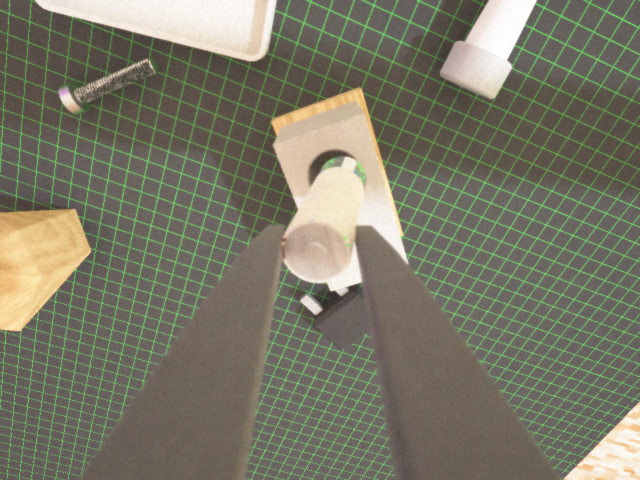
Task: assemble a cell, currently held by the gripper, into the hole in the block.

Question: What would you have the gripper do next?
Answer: Swing the cell's tail end 9° to the right, pivoting on its leading end. Shift the cell 3.5 mm to the left and 1.8 mm toward the viewer. Then guide it straight in.
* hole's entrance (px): (334, 175)
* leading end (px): (342, 179)
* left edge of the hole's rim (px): (309, 179)
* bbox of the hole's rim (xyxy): [309, 150, 359, 199]
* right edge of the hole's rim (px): (359, 172)
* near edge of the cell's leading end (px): (339, 156)
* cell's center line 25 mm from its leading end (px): (335, 199)
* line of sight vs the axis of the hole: 17°
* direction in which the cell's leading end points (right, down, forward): [0.16, -0.43, 0.89]
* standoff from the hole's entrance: 1.7 mm
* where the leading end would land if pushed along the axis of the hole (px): (342, 178)
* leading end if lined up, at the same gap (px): (334, 177)
